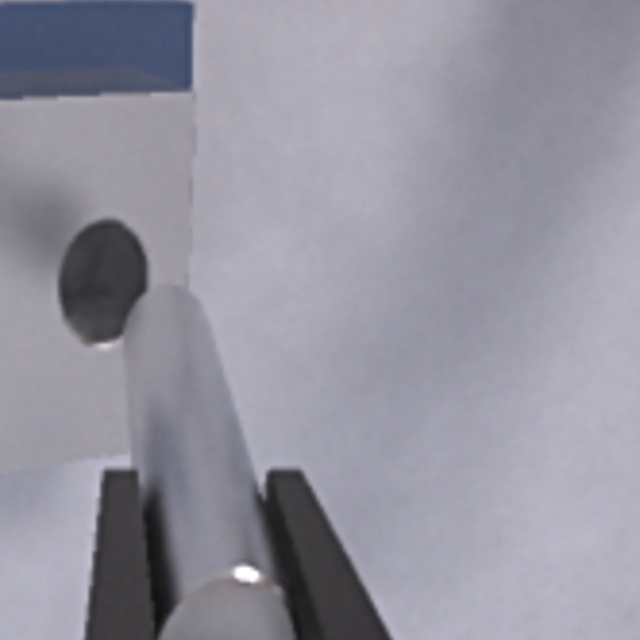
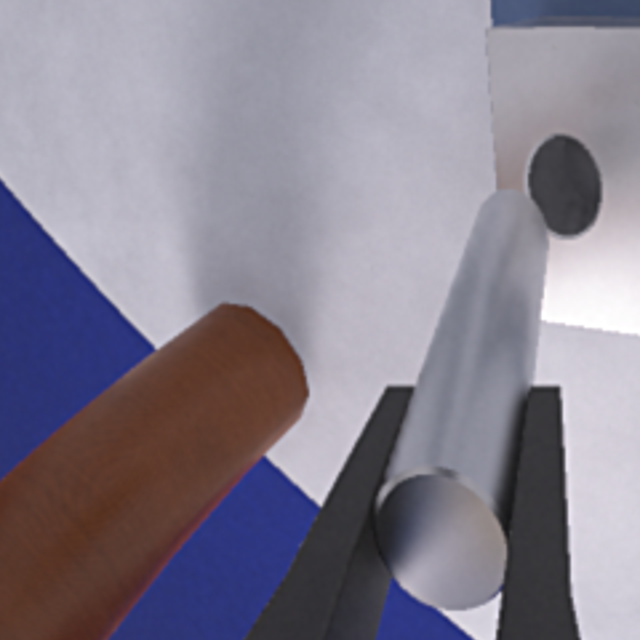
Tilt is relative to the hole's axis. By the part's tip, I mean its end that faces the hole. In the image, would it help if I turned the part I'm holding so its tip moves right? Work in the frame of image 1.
No
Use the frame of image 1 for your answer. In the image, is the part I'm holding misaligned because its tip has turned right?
Yes
